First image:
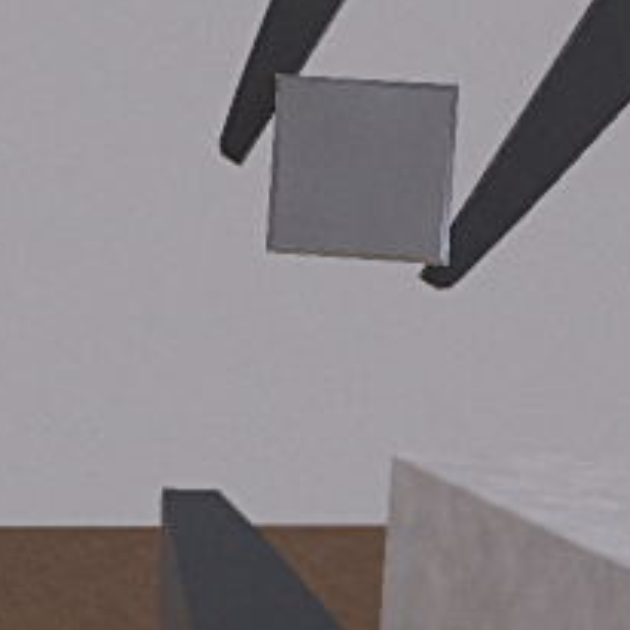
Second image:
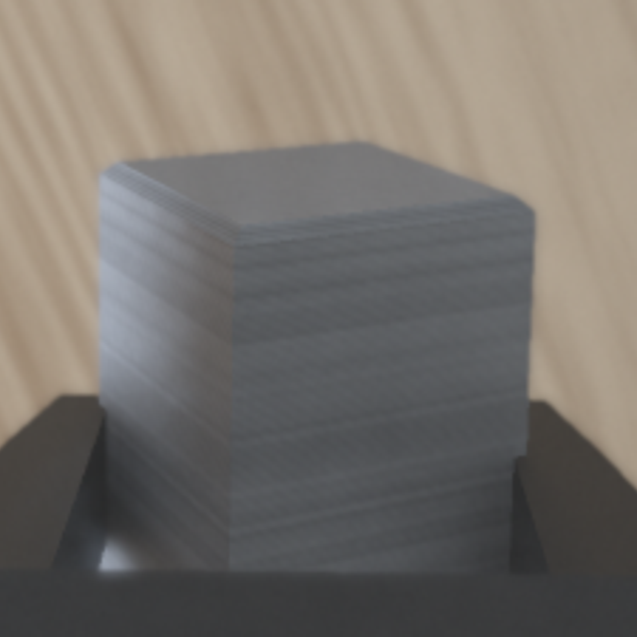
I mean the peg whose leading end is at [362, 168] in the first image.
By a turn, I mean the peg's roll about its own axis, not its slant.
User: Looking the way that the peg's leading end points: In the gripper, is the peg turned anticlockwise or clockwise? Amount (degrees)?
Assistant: clockwise, 28°
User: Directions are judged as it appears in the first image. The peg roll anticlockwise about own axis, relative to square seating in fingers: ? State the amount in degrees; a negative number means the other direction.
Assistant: 28
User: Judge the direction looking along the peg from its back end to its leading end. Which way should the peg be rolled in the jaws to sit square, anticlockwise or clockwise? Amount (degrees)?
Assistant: anticlockwise, 28°
